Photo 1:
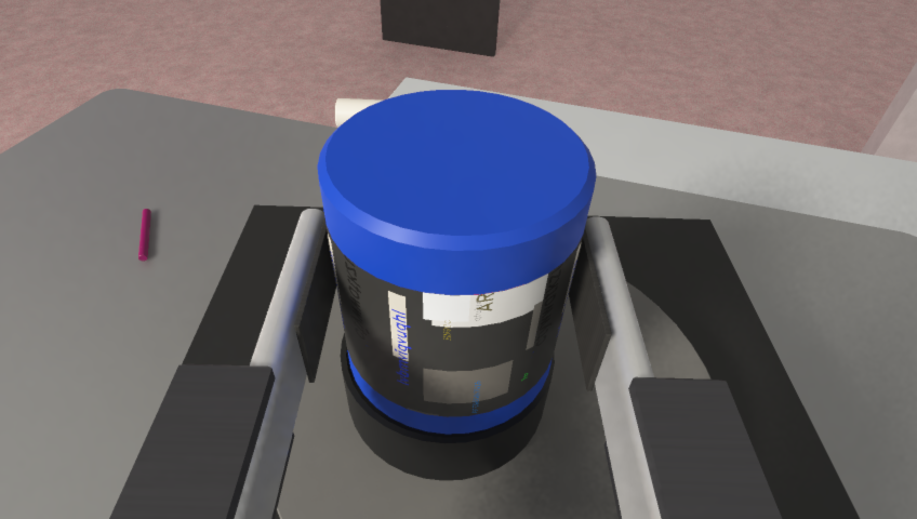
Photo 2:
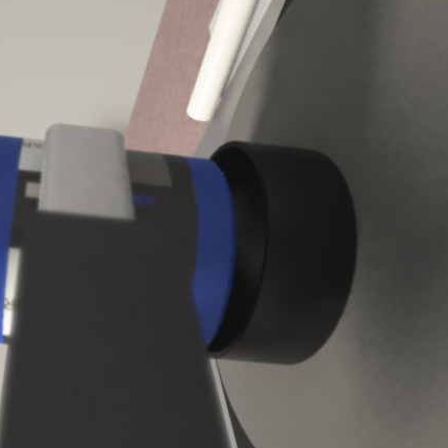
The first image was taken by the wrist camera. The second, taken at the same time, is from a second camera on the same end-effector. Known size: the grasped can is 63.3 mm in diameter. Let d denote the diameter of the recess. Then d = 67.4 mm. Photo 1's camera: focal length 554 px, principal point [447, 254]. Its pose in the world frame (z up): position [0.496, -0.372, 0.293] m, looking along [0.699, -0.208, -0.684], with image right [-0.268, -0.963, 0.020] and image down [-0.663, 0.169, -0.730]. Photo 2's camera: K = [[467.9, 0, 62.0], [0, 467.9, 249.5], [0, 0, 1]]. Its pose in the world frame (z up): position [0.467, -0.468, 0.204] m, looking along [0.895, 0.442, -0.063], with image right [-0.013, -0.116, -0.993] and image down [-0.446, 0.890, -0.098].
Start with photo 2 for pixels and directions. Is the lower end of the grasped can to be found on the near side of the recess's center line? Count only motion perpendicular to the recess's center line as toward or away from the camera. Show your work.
Photo 2: leading end at [195, 259], recess at [214, 249]
Photo 1: leading end at [450, 345], recess at [447, 344]
Let g be the gap along the axis, d the offset away from photo 2's camera, and s the offset downward in photo 2
s ≈ 3.8 mm
In photo 2 it looks 5.4 mm out along the axis: 0.93 g + 0.37 d = 5.4
In photo 1 it looks 0.8 mm across the axis (right is positive): -0.67 d - 0.74 s = 0.8
Solving: g = 8.0 mm, d = -5.4 mm
Answer: Yes
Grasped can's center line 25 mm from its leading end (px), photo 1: [452, 291]
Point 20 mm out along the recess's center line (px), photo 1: [449, 304]
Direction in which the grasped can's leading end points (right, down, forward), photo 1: [-0.02, 0.73, 0.68]
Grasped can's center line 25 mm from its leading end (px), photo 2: [118, 251]
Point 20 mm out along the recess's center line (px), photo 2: [155, 243]
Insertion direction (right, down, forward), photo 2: [0.99, 0.10, 0.06]
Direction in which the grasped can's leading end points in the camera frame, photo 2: [0.99, 0.10, 0.06]
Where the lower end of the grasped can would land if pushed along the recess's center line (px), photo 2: [219, 261]
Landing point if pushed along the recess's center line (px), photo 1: [449, 360]
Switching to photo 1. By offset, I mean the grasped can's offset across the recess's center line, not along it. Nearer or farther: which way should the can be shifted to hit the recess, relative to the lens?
Farther
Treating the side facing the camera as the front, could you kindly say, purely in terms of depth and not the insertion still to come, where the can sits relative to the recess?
In front of it
